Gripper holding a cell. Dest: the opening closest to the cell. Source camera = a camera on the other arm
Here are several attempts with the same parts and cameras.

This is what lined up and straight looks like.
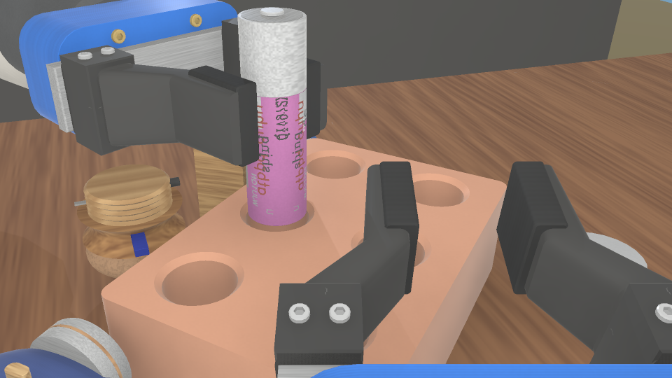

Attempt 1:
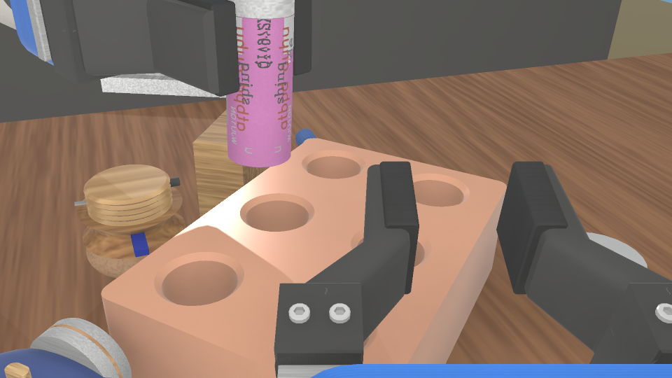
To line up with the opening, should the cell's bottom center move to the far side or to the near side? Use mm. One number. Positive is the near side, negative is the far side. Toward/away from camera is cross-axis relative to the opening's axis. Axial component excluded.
-3.5
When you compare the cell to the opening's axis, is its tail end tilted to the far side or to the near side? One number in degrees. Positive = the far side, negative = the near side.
2

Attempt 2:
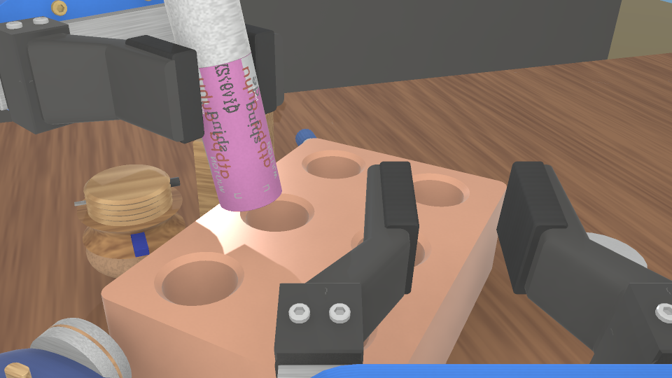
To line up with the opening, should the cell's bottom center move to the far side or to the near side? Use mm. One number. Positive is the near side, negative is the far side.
-11.5
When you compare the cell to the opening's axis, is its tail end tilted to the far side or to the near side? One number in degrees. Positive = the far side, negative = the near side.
5

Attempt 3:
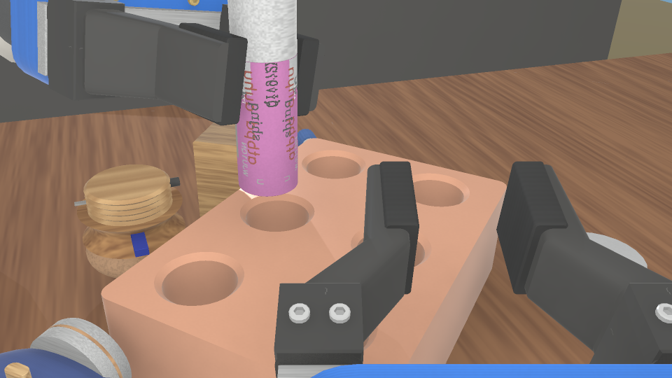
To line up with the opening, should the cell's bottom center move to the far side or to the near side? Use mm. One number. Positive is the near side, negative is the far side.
3.1
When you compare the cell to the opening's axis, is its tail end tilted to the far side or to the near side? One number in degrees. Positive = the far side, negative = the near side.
0

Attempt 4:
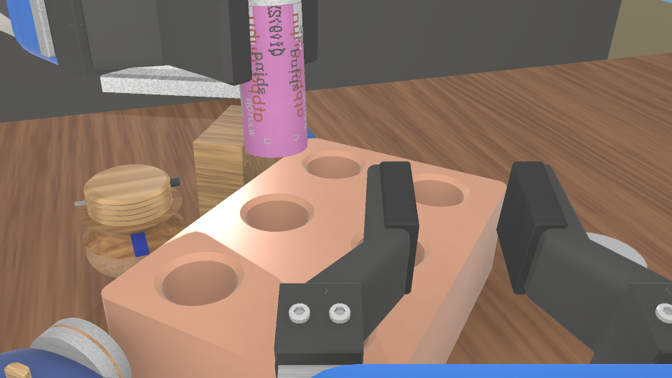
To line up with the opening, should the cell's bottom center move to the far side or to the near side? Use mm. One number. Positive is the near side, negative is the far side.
-2.6
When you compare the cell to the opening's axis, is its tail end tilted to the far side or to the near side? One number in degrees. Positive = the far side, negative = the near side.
5

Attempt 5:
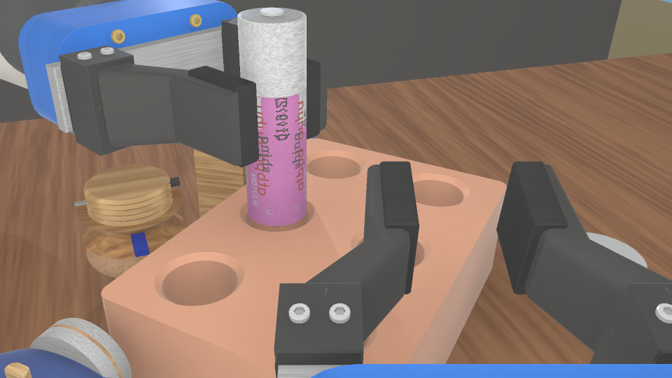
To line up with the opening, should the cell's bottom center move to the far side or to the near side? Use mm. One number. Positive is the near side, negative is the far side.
-0.3
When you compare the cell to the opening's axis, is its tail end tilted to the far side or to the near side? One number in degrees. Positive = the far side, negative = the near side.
0

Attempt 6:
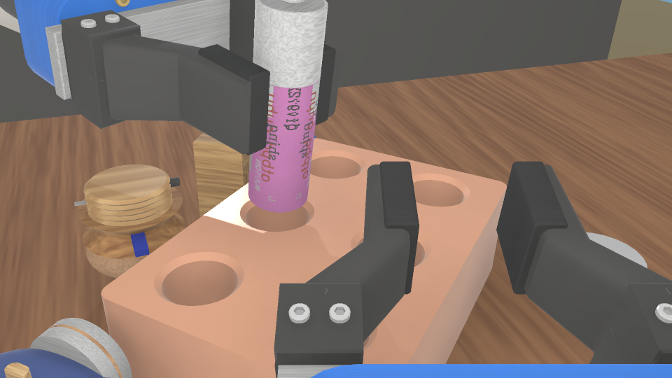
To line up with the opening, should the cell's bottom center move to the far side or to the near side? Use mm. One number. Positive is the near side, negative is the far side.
-0.4
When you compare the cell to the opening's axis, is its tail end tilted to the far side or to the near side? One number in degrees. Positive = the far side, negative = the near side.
-7

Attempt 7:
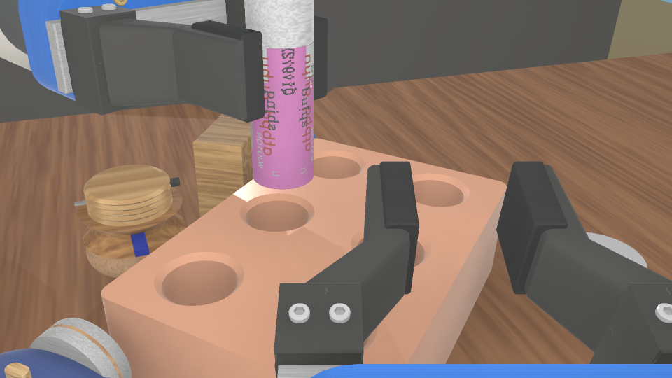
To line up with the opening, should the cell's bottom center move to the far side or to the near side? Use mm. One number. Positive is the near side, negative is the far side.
-1.2
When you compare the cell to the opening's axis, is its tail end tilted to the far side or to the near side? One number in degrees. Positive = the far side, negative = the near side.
2
